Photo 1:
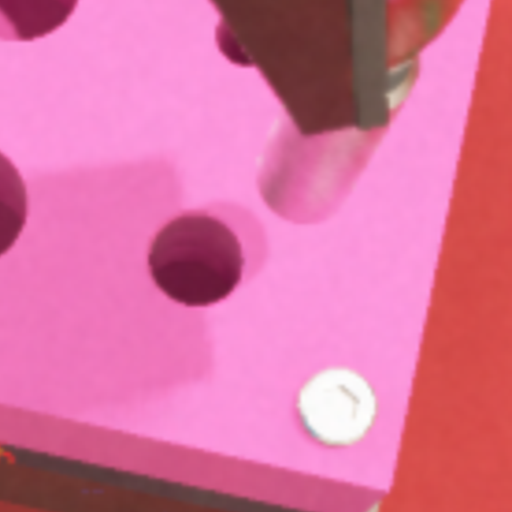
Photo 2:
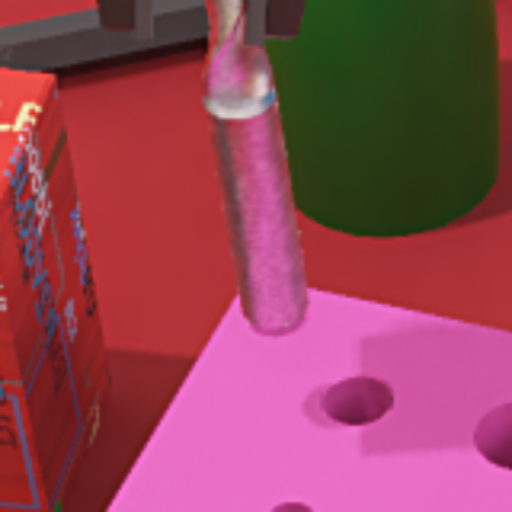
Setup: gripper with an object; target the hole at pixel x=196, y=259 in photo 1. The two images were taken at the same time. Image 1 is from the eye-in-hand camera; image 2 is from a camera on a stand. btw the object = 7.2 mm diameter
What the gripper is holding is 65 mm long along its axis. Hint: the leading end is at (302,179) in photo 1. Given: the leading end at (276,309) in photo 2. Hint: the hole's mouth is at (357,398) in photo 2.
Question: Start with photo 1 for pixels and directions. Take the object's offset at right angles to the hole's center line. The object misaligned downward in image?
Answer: No
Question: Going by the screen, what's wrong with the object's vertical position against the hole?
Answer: It's high
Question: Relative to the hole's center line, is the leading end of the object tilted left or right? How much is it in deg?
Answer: left, 2 degrees
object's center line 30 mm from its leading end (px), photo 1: (368,49)
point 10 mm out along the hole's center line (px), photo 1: (204,228)
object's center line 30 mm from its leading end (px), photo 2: (237,84)
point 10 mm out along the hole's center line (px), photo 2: (350,331)
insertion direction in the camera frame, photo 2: [0.01, 0.68, 0.73]
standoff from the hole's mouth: 14.9 mm
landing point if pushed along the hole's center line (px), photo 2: (289,411)
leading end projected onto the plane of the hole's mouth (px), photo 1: (283,229)
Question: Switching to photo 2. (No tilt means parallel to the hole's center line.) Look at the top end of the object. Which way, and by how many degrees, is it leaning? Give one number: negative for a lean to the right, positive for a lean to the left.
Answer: +2°
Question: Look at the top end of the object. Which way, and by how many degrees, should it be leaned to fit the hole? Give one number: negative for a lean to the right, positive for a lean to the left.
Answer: -2°
